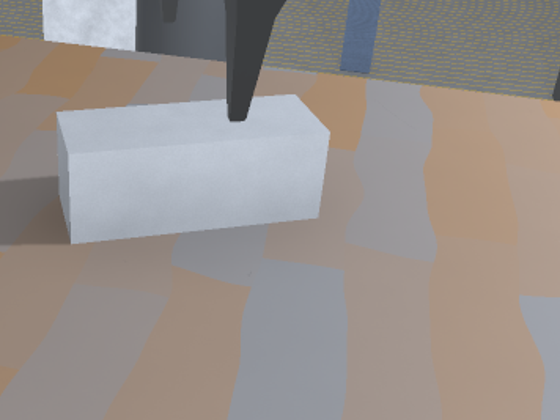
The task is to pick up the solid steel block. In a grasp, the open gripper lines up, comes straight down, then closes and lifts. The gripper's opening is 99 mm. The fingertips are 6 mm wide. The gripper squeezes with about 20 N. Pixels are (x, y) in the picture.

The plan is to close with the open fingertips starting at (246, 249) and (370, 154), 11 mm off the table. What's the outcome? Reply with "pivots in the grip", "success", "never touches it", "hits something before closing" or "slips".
slips
